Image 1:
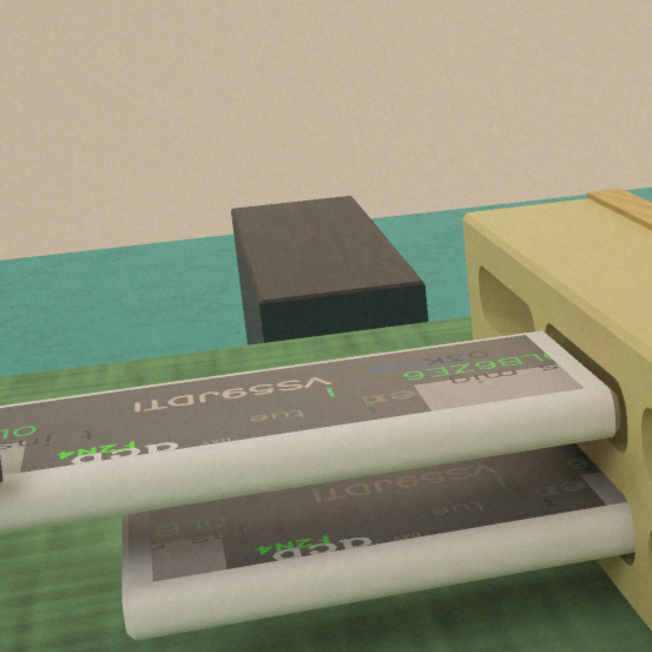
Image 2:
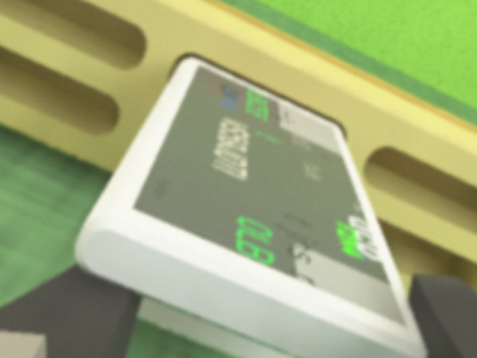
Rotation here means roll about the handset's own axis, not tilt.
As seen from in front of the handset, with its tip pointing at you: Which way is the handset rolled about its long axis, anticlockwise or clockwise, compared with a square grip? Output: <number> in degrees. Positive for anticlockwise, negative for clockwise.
+19.9
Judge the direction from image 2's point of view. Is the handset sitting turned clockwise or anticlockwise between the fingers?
clockwise
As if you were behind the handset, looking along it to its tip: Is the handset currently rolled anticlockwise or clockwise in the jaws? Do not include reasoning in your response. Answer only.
clockwise
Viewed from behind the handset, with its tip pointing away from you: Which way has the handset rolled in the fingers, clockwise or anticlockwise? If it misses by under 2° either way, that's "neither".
clockwise
